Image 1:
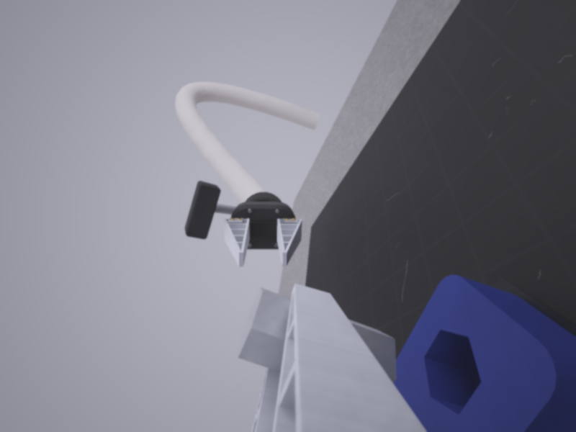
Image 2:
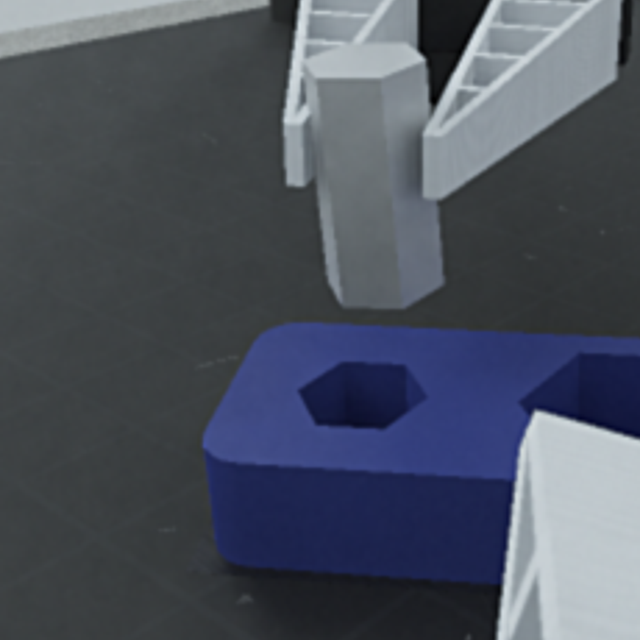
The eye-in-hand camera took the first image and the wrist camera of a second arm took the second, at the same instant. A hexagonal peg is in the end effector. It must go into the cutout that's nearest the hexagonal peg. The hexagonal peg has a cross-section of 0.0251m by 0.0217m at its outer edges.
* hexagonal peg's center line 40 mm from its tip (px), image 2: (367, 103)
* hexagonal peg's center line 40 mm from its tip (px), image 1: (274, 328)
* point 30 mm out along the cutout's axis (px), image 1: (374, 344)
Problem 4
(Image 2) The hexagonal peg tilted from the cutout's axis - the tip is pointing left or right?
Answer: right
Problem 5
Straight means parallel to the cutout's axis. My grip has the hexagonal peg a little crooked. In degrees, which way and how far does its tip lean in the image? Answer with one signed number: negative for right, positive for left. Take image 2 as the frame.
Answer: -3°
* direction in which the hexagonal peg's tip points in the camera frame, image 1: [0.93, 0.36, 0.09]
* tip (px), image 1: (377, 364)
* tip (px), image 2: (385, 282)
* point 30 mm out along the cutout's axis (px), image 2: (355, 271)
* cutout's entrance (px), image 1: (448, 367)
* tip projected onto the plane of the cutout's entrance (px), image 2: (390, 390)
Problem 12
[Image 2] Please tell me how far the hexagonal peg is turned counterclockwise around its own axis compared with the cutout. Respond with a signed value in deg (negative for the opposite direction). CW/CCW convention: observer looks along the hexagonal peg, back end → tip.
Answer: -3
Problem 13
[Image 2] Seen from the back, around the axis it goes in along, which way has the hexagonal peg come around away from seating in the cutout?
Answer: Clockwise
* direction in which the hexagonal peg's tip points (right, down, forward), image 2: [0.06, 0.92, 0.39]
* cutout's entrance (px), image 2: (362, 393)
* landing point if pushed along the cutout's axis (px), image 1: (444, 384)
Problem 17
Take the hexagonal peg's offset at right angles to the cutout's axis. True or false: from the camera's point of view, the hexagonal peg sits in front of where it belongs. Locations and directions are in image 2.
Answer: False
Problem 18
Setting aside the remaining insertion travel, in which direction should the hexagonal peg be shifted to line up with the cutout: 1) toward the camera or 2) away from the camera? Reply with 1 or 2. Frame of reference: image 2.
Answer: 1
